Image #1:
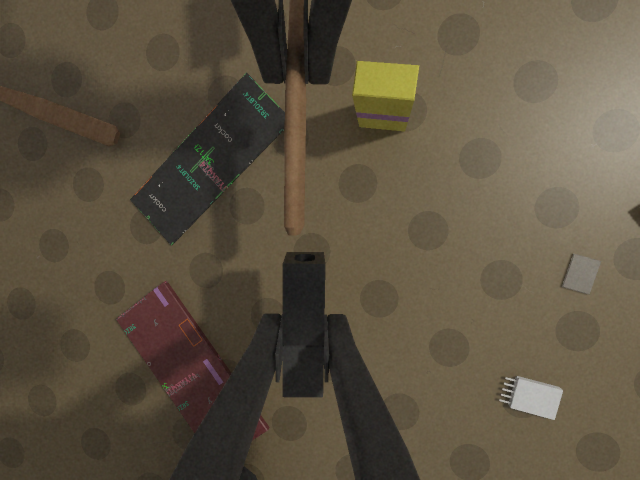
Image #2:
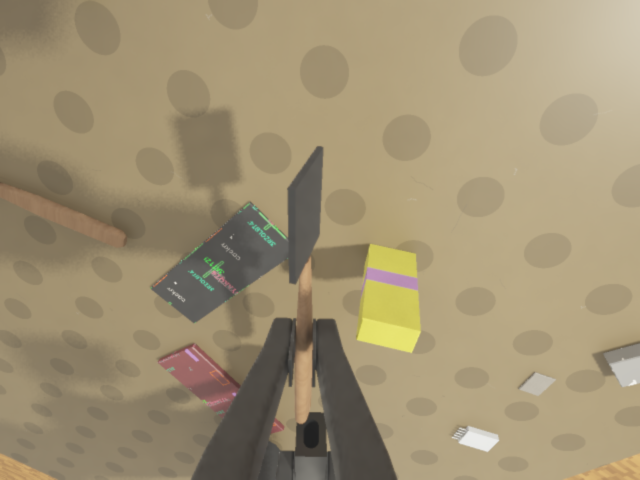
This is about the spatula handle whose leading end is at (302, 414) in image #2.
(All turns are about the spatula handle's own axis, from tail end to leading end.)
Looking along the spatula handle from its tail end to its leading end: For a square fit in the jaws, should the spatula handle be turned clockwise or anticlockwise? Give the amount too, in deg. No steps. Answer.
16° anticlockwise

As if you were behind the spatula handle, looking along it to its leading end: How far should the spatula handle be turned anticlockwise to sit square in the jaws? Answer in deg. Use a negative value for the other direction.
+16

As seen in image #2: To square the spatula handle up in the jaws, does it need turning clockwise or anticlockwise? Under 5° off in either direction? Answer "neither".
Anticlockwise

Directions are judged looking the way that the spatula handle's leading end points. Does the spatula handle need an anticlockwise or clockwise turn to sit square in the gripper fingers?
Anticlockwise
